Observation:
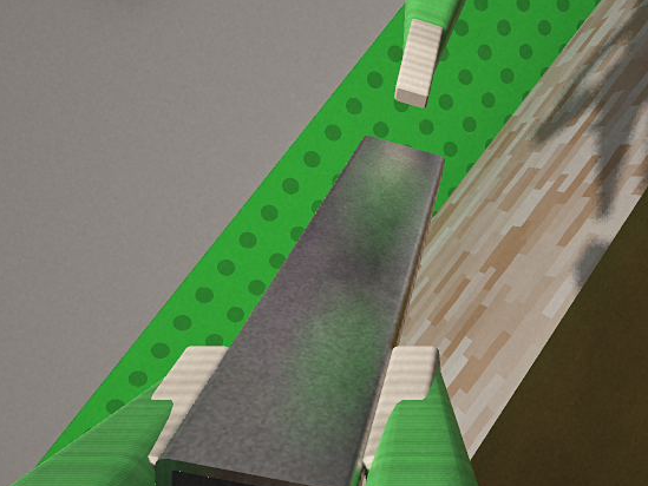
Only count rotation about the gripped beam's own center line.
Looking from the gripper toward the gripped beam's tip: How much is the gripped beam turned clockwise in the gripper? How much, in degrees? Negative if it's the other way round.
+16
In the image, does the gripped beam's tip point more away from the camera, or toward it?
away
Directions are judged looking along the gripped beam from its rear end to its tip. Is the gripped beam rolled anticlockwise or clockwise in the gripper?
clockwise
